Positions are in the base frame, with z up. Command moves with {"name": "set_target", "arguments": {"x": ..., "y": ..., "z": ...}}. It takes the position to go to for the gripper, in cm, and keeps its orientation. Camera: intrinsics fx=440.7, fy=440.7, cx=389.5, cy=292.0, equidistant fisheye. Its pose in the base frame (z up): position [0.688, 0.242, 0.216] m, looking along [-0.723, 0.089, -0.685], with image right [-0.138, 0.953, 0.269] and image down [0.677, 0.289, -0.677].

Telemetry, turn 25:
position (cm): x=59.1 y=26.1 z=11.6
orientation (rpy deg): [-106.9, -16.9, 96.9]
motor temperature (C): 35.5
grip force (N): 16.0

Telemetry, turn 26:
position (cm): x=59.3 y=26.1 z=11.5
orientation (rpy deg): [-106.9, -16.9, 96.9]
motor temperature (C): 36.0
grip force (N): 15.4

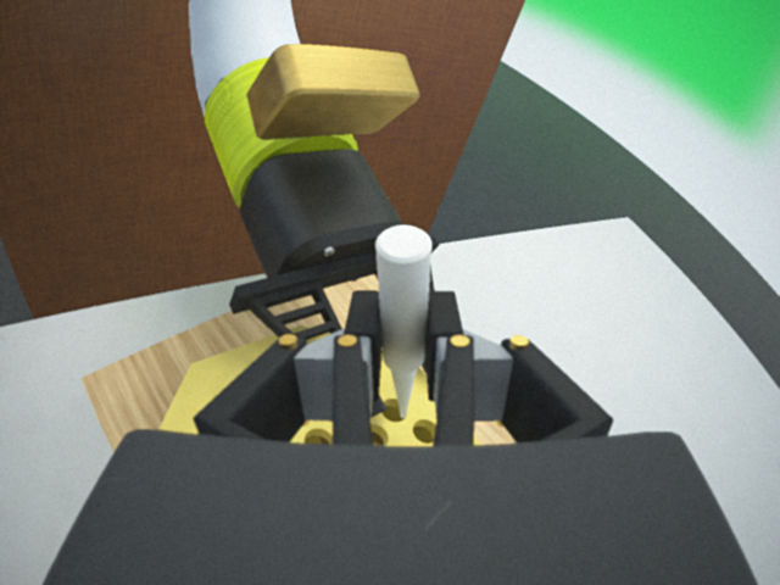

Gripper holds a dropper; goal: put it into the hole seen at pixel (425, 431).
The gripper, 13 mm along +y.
{"name": "set_target", "arguments": {"x": 59.3, "y": 27.4, "z": 11.5}}
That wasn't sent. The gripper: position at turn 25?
x=59.1 y=26.1 z=11.6
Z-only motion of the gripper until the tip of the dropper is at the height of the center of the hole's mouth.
{"name": "set_target", "arguments": {"x": 59.3, "y": 26.1, "z": 10.5}}
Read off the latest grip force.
15.4 N
